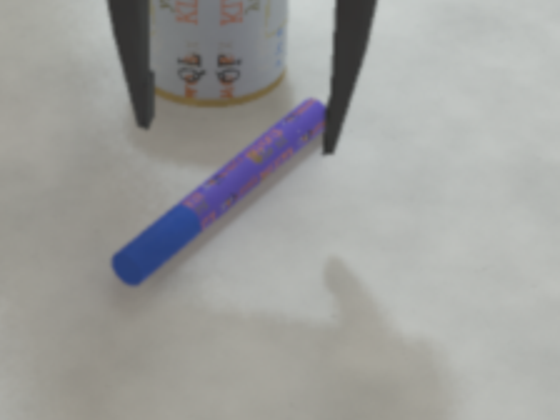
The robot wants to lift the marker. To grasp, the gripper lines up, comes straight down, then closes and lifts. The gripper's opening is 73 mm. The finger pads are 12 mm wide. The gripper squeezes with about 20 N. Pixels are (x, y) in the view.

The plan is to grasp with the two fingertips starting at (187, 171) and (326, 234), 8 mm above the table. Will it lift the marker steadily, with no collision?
Yes
